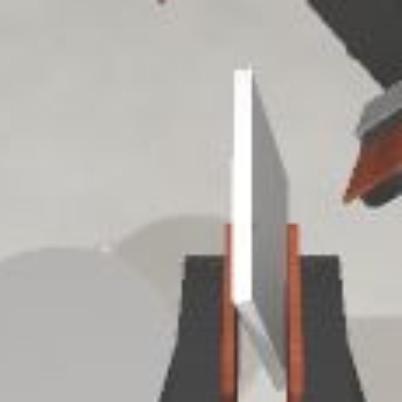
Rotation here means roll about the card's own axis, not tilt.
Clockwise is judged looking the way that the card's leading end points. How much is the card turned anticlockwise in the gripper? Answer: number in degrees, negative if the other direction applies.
11.8
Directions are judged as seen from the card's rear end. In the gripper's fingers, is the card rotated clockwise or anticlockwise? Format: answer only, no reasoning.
Anticlockwise
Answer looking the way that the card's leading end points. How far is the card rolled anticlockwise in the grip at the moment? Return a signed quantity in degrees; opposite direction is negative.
11.8
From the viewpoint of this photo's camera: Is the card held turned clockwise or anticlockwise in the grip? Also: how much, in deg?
Anticlockwise, 11.8°
